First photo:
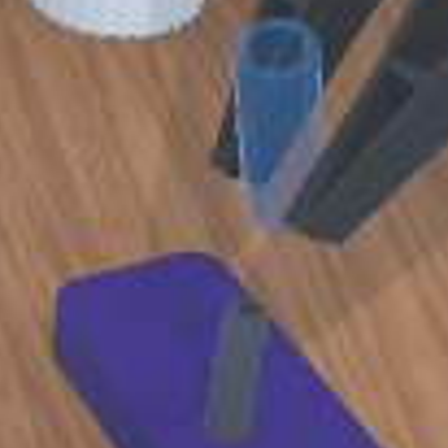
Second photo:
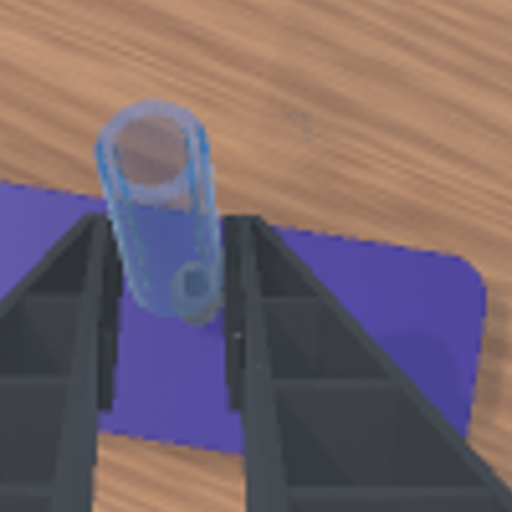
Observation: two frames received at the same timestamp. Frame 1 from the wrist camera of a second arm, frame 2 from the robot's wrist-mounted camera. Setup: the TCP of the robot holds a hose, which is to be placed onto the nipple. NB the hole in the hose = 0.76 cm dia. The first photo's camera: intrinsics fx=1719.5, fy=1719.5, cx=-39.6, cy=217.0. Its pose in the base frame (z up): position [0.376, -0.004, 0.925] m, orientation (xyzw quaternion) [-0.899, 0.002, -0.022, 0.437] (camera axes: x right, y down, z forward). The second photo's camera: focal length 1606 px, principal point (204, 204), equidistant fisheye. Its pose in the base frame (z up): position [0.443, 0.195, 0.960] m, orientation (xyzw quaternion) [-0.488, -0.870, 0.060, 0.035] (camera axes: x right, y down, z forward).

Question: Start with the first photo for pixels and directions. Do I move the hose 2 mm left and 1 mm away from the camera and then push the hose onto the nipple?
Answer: No. Swing the hose's tail end 9 degrees right and 15 degrees away from the camera, pivoting on its leading end. Then make that move, and guide it straight on.
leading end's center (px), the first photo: (283, 205)
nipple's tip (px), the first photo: (248, 308)
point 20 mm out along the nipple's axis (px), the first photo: (268, 200)
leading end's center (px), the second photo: (175, 273)
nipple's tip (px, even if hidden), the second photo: (196, 283)
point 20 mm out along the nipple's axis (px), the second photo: (196, 267)
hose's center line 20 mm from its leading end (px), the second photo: (161, 198)
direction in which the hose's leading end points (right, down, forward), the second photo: [0.06, 0.42, 0.91]
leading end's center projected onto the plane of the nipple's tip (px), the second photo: (178, 289)
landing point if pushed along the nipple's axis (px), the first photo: (262, 316)
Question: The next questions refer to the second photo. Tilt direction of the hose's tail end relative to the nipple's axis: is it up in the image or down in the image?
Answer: up
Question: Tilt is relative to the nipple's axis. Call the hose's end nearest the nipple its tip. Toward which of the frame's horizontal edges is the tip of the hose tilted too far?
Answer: Toward the bottom edge
